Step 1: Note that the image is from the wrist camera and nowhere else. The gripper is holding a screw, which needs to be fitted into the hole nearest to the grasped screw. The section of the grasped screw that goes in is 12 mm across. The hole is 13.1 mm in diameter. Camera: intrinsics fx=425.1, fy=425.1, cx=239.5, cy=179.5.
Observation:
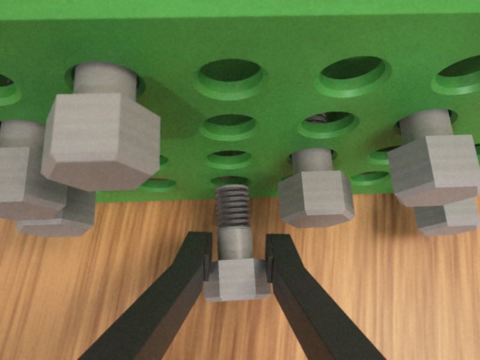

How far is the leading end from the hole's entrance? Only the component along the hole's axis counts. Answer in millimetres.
1.9 mm
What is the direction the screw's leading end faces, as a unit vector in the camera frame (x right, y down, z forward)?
[-0.06, -0.96, 0.28]
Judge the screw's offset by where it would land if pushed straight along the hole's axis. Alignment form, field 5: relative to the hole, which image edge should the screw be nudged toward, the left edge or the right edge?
Left edge
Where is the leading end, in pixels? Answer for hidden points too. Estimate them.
(231, 188)
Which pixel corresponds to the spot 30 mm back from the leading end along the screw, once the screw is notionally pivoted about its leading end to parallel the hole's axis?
(235, 277)
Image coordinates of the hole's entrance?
(228, 183)
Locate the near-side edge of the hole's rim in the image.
(228, 177)
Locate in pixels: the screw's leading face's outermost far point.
(231, 192)
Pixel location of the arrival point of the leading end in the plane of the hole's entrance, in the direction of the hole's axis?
(231, 183)
